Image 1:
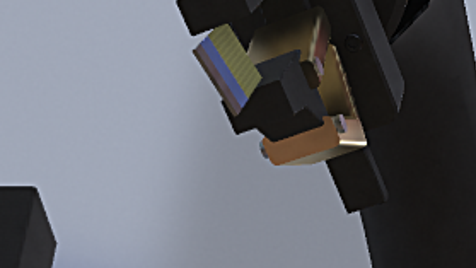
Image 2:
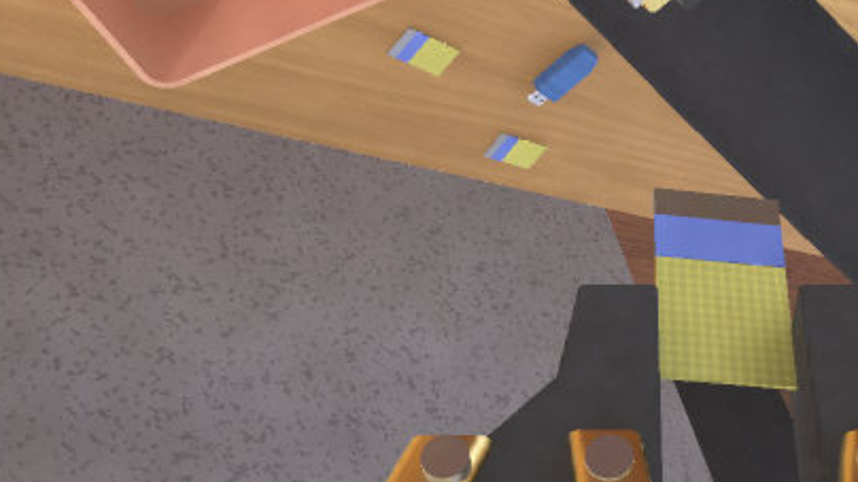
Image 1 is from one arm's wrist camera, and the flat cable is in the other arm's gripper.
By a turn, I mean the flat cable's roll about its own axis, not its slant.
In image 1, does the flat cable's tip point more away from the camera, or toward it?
toward
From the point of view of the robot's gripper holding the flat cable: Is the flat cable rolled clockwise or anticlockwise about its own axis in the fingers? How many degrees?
clockwise, 9 degrees
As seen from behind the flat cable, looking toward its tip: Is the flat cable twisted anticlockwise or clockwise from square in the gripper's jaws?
clockwise
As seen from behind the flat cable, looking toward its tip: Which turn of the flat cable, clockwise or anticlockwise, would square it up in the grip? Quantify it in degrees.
anticlockwise, 9 degrees
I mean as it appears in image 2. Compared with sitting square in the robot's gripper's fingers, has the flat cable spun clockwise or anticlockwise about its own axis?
clockwise
